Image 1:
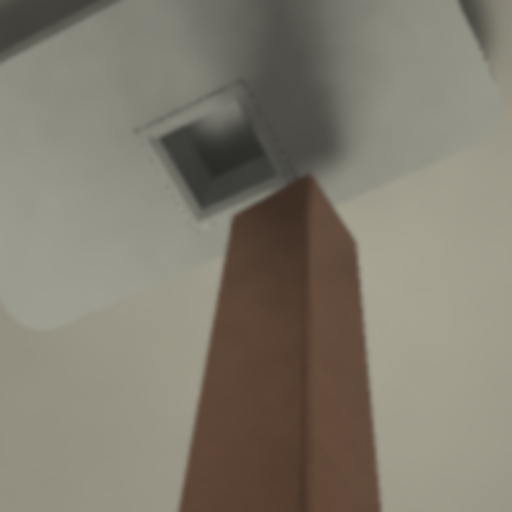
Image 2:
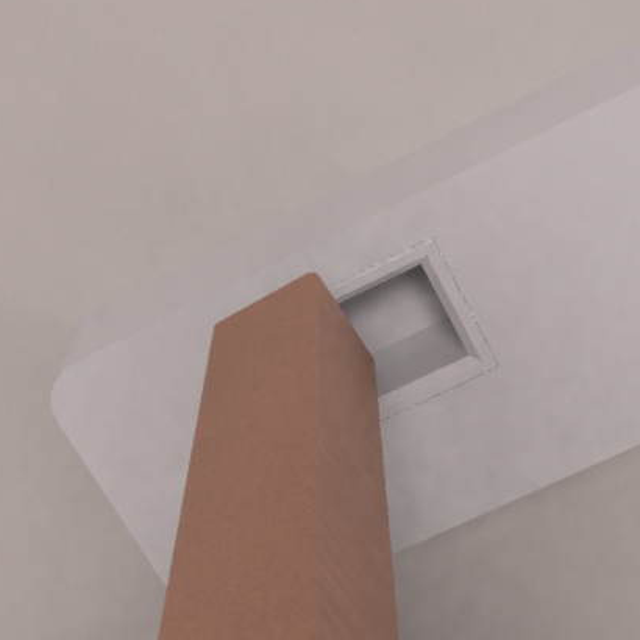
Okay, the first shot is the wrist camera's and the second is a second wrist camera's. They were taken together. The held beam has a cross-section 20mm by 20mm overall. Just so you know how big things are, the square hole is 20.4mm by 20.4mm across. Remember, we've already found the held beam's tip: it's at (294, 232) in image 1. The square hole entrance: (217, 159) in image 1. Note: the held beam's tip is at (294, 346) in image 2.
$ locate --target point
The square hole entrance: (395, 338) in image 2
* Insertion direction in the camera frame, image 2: [0.00, -0.33, 0.94]
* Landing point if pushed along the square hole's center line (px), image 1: (299, 193)
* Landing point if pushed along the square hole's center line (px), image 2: (291, 298)
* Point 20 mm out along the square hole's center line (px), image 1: (204, 197)
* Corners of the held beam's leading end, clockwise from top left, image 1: (228, 217), (310, 171), (359, 247), (279, 289)
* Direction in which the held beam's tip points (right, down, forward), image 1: [0.04, -0.35, 0.94]
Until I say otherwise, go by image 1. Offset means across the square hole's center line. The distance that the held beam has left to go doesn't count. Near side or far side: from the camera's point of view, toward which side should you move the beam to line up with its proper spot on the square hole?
Near side
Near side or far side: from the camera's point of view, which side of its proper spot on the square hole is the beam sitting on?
Far side
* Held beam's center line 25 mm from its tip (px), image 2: (290, 424)
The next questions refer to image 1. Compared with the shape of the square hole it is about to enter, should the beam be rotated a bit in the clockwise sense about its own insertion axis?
Yes
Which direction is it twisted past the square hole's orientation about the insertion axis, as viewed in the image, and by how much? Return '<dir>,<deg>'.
counterclockwise,4.1
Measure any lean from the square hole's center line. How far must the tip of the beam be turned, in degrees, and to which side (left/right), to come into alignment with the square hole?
2.2 degrees, right
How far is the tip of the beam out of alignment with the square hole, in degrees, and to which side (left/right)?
2.2 degrees, left
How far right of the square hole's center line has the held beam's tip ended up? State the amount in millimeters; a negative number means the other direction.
20
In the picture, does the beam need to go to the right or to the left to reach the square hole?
It needs to go to the left.
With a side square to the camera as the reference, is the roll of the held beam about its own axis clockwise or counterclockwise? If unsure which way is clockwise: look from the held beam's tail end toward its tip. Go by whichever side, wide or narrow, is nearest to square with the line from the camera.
Counterclockwise
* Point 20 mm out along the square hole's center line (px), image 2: (407, 390)
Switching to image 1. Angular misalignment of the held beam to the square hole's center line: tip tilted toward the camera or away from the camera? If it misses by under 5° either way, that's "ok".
ok
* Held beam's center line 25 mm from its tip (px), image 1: (292, 291)
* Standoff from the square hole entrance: 19 mm
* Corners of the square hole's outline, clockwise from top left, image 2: (319, 316), (422, 267), (470, 359), (369, 406)
